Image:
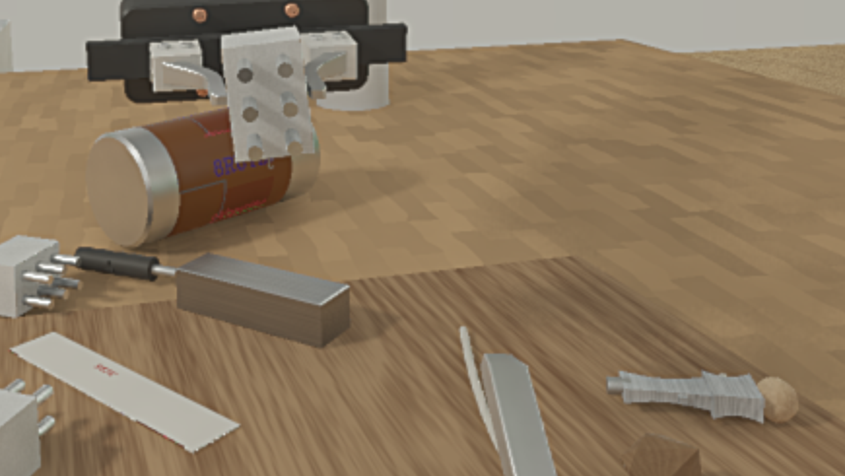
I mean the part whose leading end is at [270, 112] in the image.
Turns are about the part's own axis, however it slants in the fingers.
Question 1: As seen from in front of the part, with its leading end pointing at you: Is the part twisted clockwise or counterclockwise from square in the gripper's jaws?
Counterclockwise
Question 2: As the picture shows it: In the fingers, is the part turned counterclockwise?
Yes
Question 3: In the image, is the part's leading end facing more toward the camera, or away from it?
Toward
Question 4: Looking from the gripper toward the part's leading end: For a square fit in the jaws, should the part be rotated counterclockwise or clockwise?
Counterclockwise
